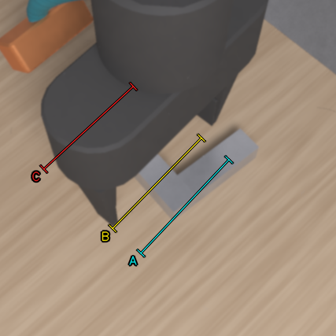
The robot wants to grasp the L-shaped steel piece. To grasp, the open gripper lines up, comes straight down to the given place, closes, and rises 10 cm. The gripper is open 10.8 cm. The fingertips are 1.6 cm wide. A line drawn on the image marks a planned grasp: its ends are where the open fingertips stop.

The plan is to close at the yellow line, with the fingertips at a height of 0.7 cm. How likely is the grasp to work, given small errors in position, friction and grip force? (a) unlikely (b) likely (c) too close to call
b
